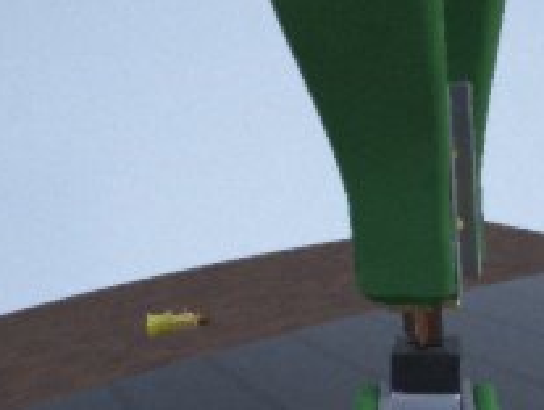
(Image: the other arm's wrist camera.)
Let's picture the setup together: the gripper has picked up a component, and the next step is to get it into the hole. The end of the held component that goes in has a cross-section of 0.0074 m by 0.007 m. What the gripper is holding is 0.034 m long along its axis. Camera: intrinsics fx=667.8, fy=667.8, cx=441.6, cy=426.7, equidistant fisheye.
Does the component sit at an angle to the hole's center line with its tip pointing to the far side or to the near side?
Far side
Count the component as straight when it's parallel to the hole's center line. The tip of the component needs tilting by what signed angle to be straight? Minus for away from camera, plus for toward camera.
+6°
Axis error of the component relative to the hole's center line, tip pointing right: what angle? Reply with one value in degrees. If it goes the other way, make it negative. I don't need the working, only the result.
5
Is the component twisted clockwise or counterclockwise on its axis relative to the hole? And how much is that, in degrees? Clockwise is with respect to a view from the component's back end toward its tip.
Unclear from this view: somewhere between 21° clockwise and 10° counterclockwise. A closer look or another angle would help.
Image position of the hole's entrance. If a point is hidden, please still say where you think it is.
(426, 343)
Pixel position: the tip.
(426, 340)
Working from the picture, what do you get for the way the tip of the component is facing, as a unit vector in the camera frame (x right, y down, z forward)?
[0.07, 0.87, 0.50]
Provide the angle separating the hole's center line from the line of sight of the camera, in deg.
73°
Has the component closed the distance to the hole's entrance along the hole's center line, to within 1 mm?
Yes
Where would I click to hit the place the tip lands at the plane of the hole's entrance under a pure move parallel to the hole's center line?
(426, 343)
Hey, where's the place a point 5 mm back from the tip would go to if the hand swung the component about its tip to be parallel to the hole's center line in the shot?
(426, 314)
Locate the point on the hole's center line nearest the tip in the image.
(426, 340)
